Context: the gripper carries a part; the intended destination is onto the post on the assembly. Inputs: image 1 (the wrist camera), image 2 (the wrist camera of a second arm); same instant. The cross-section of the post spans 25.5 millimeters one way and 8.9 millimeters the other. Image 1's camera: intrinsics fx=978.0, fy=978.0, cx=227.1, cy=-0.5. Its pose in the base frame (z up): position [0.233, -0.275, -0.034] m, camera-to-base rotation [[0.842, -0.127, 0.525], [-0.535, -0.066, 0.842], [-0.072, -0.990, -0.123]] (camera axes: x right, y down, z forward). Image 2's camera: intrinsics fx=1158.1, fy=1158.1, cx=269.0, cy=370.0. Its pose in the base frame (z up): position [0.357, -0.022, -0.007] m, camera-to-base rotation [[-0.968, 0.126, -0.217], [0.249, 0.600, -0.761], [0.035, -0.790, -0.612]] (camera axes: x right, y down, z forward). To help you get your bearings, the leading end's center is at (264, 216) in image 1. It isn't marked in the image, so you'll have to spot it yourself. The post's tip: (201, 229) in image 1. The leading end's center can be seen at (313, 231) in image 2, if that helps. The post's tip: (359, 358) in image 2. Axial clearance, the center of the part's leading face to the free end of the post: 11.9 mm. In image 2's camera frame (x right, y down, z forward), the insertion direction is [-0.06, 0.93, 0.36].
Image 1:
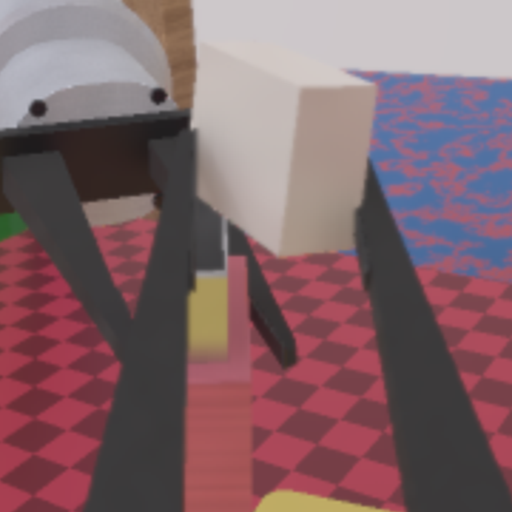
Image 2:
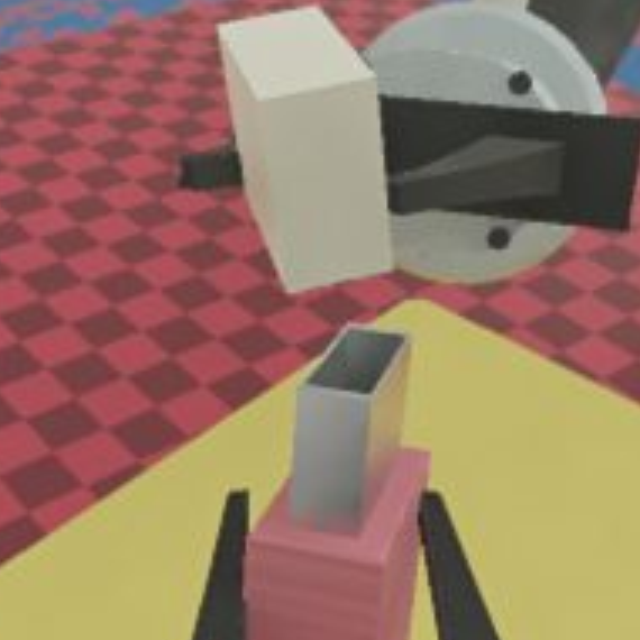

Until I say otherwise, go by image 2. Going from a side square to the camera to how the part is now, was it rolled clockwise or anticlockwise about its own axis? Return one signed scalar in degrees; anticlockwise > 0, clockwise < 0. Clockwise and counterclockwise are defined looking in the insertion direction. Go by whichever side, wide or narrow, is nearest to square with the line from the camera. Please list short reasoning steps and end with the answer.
Across its leading end, its midline runs from (264, 242) to (362, 221)
Square to the camera, that would run from (263, 238) to (364, 224)
So it's rolled about 9° anticlockwise
Final answer: +9
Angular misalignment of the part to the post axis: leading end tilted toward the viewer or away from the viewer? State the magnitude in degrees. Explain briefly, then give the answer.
If it were straight, the part would be seen about 76° from end-on
It's seen about 63° from end-on
Its back end leans 76 - 63 = 13° toward the viewer, so its leading end points away from the viewer
Final answer: 13° away
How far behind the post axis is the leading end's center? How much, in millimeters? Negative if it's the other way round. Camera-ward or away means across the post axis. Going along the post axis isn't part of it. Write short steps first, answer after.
Image 2: leading end at (313, 231), post at (359, 358)
Image 1: leading end at (264, 216), post at (201, 229)
Let g be the gap along the axis, d the offset away from image 2's camera, and s the offset to the right in image 2
s ≈ -7.2 mm
In image 2 it looks 16.4 mm out along the axis: 0.94 g + 0.35 d + 0.01 s = 16.4
In image 1 it looks 1.8 mm out along the axis: 0.81 g - 0.58 d - 0.12 s = 1.8
Solving: g = 11.9 mm, d = 15.0 mm
Final answer: +15.0
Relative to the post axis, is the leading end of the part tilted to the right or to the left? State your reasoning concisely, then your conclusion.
Leading end at (313, 231)
20 mm back along its center line: (295, 88)
If it were straight, that would be at (325, 78)
The difference has a component of 28.1 px to the left
At about 7.94 px/mm, that's 28.1 / 7.94 = 3.5 mm
Its back end leans asin(3.5 / 20) = 10° that way, so its leading end points to the right
Final answer: Right
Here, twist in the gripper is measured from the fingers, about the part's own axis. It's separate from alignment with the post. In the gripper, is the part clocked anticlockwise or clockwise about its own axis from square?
Anticlockwise
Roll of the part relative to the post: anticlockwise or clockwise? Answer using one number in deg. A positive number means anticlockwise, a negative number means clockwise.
+28
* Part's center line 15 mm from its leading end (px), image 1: (275, 124)
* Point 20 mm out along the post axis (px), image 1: (199, 130)
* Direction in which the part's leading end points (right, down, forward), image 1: [-0.11, 0.98, 0.13]
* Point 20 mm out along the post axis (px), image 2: (373, 201)
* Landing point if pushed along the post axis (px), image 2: (307, 316)
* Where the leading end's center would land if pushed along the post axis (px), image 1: (263, 277)
